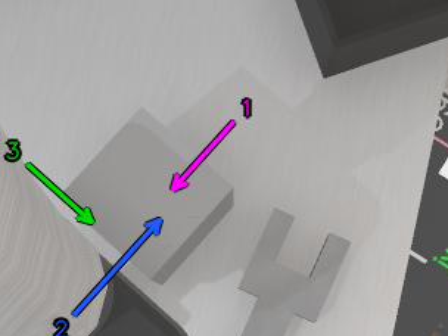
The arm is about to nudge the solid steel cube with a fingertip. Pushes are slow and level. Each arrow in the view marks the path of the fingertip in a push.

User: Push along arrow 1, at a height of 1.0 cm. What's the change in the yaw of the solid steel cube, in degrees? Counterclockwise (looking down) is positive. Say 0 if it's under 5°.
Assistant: 0
